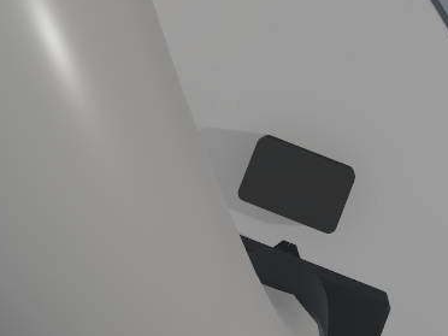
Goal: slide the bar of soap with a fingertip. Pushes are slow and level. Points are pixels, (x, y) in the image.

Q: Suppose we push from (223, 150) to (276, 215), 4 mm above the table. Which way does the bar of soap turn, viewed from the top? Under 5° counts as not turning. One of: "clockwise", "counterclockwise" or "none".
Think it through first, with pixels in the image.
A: In the image, it goes mostly down.
The center of mass is at (297, 182).
The push's line passes left of the center of mass.
Pushing down, left of the center of mass, turns it counterclockwise.
Answer: counterclockwise
